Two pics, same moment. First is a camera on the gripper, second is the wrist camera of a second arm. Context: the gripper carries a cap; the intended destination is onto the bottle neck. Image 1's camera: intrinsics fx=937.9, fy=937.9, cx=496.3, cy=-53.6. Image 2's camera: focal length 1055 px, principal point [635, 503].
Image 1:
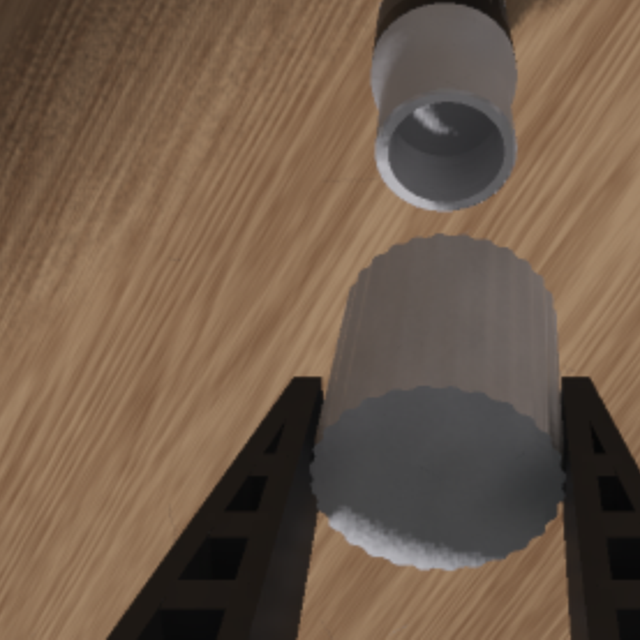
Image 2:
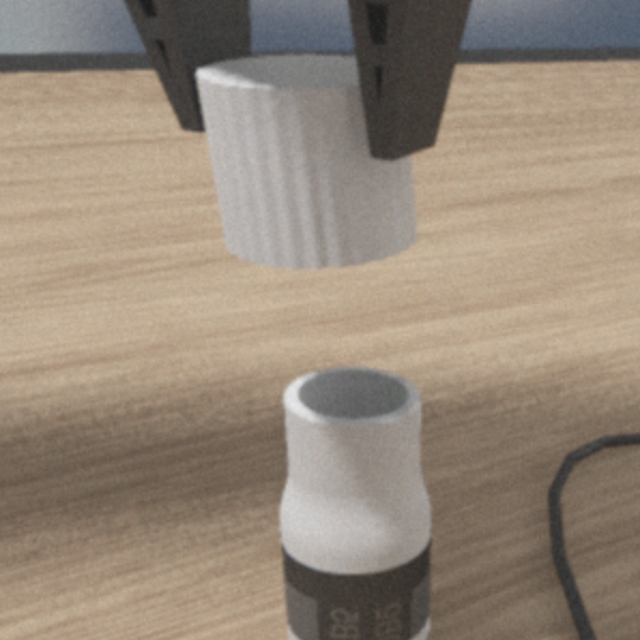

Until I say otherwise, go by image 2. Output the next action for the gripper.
Tilt the cap's tail end 5 degrees to the right, pivoting on its leading end. Move the cap 4 mm to the right and 6 mm away from the viewer. Then slide it straight on.
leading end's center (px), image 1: [450, 319]
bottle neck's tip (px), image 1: [446, 153]
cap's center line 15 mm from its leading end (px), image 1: [443, 410]
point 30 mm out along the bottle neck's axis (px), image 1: [449, 278]
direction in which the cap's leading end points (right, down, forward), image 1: [0.02, -0.37, 0.93]
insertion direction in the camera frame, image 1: [-0.07, -0.35, 0.93]
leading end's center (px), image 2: [323, 238]
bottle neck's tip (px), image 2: [353, 393]
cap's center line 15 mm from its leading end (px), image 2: [311, 139]
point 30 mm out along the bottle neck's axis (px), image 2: [349, 227]
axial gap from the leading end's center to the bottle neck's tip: 30 mm
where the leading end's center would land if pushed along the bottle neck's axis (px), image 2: [330, 409]
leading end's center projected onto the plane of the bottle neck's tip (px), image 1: [447, 189]
